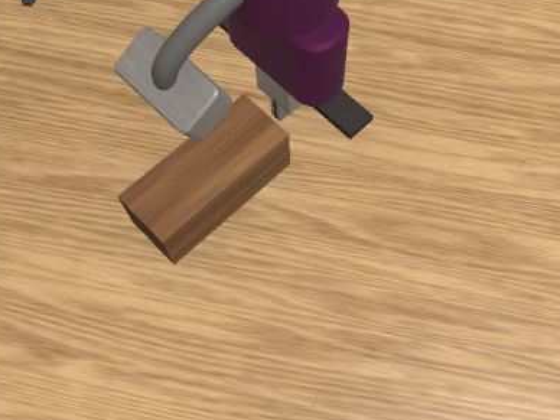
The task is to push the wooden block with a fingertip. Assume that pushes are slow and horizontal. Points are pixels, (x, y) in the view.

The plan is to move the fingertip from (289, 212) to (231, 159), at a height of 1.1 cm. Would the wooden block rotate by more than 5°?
Yes.
